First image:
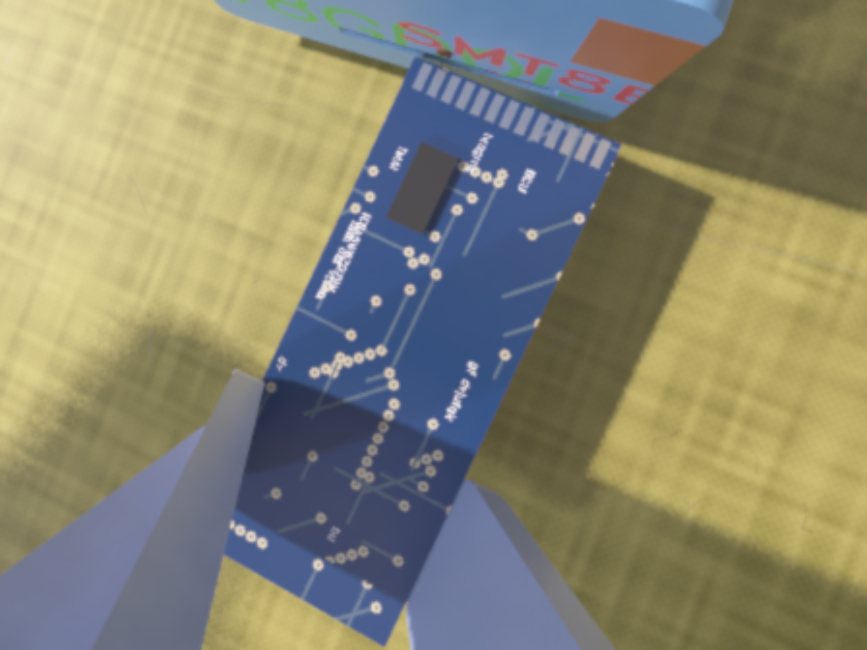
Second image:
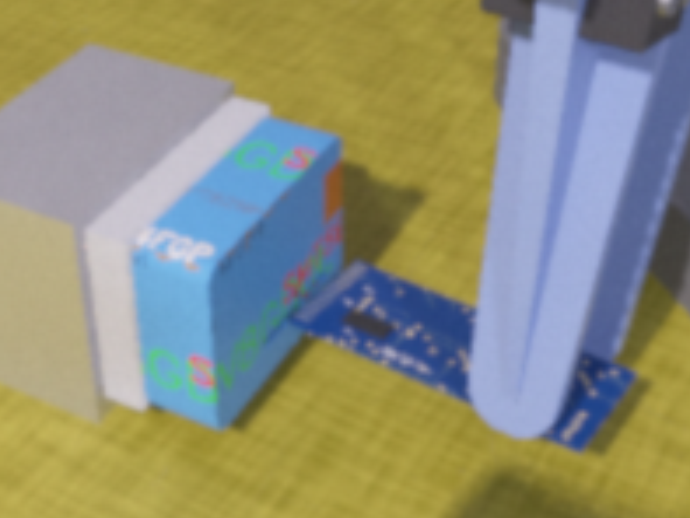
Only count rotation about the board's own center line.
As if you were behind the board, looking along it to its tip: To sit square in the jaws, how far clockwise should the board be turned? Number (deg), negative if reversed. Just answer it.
8

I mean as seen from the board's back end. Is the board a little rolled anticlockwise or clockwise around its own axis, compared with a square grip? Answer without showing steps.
anticlockwise
